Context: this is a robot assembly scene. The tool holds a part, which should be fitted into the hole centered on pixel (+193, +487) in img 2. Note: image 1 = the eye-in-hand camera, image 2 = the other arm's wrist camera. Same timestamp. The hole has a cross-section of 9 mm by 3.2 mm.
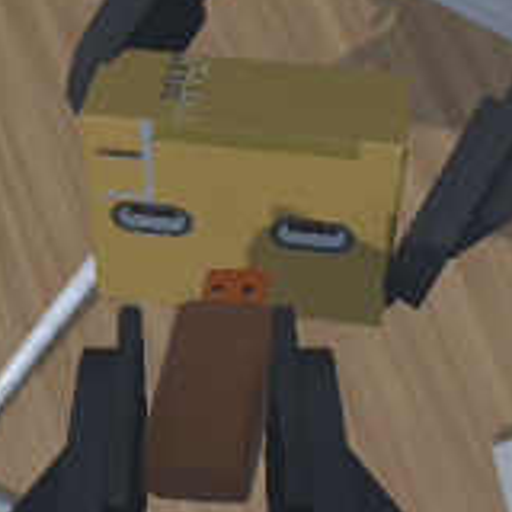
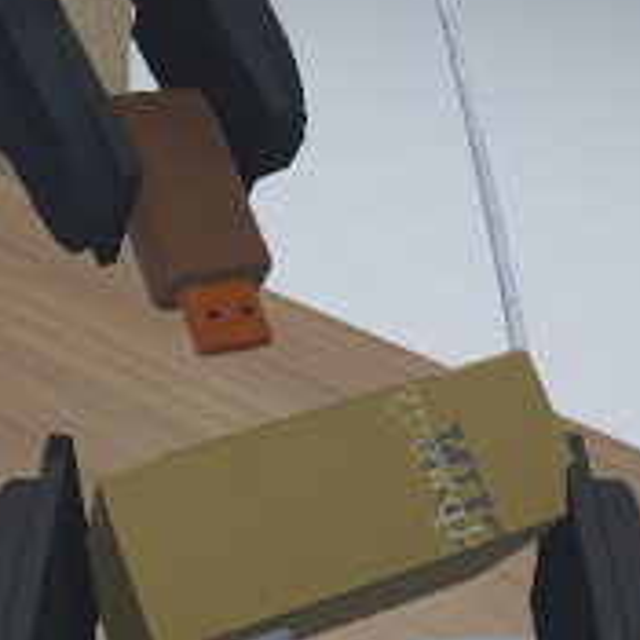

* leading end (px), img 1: (239, 274)
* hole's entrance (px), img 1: (312, 235)
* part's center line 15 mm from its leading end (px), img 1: (217, 373)
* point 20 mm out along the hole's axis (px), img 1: (296, 349)
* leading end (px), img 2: (236, 347)
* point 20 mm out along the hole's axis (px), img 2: (129, 304)
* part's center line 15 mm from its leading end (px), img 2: (190, 222)
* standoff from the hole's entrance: 11.5 mm
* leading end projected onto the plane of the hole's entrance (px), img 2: (277, 455)
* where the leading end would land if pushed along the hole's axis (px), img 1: (251, 212)
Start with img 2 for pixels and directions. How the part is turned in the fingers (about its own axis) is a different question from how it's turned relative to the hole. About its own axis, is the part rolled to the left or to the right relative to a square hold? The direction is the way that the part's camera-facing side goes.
right
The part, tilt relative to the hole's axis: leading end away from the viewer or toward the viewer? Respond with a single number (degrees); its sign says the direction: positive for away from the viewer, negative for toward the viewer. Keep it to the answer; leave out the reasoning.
-5
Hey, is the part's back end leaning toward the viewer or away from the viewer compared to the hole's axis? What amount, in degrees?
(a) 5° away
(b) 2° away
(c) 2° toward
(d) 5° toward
a
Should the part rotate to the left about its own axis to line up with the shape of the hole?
yes
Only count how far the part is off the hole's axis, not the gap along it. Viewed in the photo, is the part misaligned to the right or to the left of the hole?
Right
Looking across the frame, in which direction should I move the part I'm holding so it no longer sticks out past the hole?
To the left.
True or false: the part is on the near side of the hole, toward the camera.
True
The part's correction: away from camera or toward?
Away from the camera.
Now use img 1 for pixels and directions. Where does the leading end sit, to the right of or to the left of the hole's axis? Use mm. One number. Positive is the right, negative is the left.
-8.3
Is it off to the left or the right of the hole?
left
